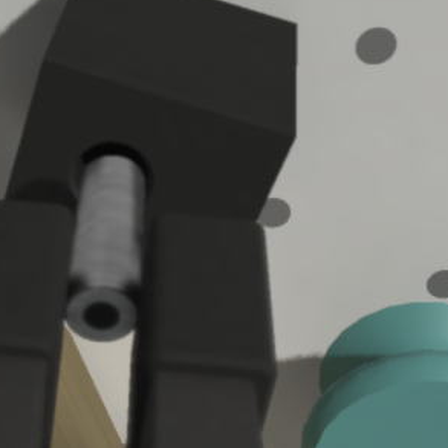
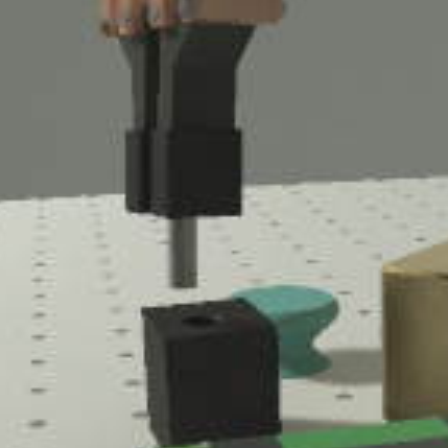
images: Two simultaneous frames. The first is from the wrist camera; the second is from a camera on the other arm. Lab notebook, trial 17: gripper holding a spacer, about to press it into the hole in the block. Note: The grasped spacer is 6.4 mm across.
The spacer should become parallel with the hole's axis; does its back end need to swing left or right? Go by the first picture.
left
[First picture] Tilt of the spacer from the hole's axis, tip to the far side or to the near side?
near side
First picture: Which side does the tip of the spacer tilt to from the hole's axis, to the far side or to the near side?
near side
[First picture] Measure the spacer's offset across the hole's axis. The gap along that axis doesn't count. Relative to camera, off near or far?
Near
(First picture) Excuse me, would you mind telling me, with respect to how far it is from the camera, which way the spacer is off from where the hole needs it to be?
Too near the camera
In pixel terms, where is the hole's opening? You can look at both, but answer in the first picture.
[110, 179]
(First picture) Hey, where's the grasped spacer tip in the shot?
[112, 184]
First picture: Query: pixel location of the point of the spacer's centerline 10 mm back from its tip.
[107, 245]
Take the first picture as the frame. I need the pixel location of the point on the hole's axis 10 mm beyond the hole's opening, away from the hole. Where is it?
[98, 228]
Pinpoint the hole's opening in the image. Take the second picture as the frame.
[202, 320]
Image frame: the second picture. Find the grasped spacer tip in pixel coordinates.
[182, 287]
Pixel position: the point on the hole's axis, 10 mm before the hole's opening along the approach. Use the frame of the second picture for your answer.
[200, 275]
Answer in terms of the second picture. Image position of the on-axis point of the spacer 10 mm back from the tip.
[182, 240]
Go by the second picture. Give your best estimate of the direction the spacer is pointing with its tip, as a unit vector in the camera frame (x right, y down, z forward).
[-0.01, 0.99, 0.11]
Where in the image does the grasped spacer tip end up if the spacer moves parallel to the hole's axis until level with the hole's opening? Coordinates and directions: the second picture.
[184, 322]
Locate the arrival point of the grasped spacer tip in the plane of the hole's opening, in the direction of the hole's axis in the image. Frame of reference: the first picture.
[121, 146]
